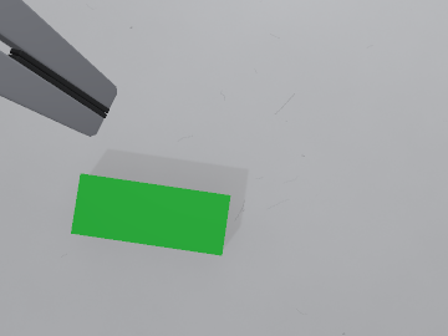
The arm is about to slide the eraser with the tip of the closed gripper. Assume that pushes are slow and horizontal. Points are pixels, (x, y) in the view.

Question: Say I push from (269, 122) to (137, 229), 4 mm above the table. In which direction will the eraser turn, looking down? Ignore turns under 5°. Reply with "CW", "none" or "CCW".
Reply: CW
